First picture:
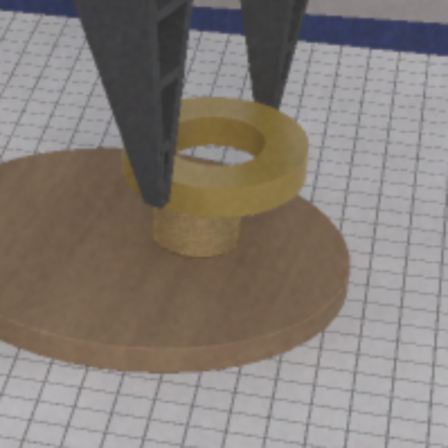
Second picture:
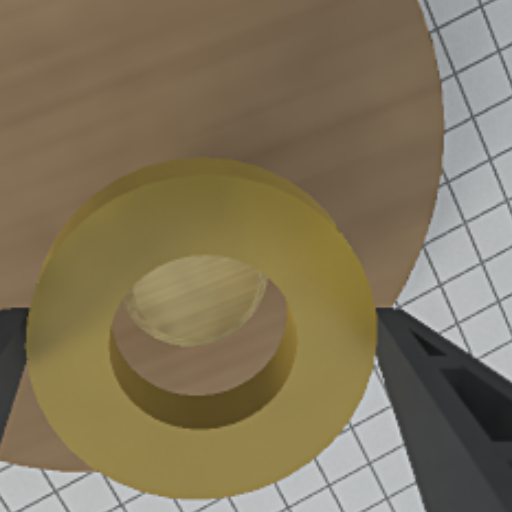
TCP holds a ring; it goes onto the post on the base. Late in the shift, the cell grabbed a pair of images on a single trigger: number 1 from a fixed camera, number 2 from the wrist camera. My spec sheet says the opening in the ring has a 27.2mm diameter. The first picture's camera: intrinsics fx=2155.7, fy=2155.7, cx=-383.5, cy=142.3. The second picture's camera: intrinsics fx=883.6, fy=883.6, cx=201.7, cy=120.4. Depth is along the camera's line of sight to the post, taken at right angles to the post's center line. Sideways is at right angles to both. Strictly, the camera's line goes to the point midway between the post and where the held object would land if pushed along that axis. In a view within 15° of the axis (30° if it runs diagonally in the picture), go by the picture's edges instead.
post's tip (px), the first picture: (200, 177)
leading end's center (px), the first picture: (214, 170)
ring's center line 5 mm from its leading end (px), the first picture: (214, 155)
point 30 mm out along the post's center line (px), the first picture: (208, 82)
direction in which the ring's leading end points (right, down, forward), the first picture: [0.11, 0.86, 0.50]
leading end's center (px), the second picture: (199, 315)
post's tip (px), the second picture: (196, 280)
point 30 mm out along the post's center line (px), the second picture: (234, 371)
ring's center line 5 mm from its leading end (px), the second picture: (201, 329)
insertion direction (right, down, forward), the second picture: [-0.16, -0.20, 0.97]
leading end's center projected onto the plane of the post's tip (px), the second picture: (195, 305)
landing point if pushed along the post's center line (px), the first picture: (212, 181)
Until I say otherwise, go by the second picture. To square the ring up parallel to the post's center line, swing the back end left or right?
right
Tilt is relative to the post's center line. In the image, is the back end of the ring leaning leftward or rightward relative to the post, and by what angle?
Leftward, 5.5°
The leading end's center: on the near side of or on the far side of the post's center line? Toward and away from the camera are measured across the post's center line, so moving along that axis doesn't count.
far side
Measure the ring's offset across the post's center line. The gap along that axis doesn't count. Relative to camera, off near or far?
Far
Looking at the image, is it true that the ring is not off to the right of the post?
Yes
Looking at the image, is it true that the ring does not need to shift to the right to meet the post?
No
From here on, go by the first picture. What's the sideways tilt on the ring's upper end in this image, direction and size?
Left, 2.5°
